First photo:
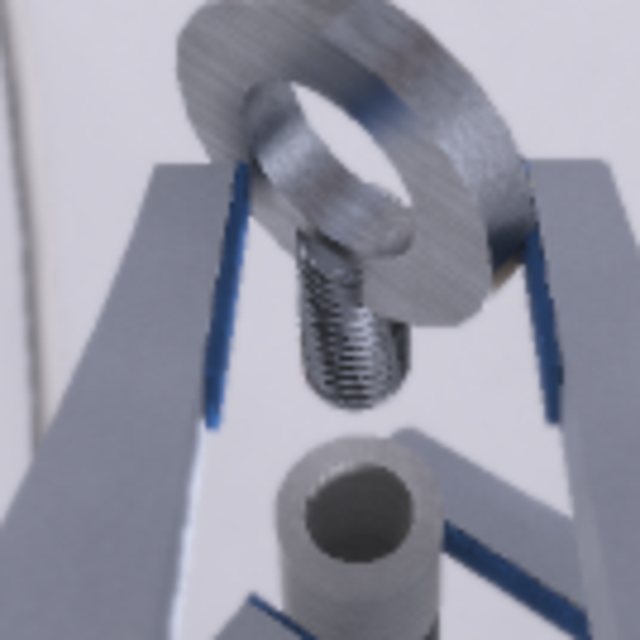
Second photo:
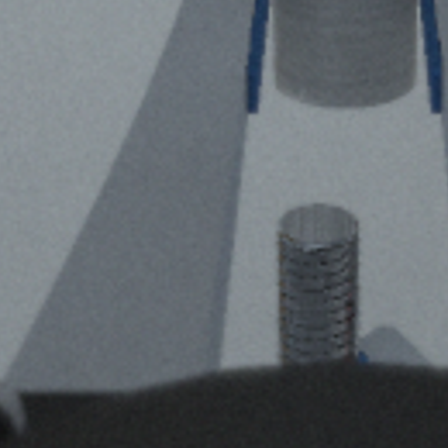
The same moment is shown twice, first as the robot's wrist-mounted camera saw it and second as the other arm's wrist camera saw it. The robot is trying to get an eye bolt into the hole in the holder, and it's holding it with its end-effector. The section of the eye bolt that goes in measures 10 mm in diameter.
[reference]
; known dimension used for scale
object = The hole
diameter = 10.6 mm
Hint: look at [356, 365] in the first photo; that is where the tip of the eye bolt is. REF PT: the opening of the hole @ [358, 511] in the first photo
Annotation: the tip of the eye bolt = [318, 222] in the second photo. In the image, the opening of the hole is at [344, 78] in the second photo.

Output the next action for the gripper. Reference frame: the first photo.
Move the eye bolt 4.1 mm closer to the camera. Then guide it straight in.
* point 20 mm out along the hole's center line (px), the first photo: [356, 400]
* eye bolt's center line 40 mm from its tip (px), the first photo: [349, 81]
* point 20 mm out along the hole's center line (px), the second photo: [344, 240]
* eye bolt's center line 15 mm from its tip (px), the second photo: [318, 338]
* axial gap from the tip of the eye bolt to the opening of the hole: 19.2 mm
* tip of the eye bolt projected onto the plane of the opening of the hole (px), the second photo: [317, 69]
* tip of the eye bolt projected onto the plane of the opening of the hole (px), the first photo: [358, 473]
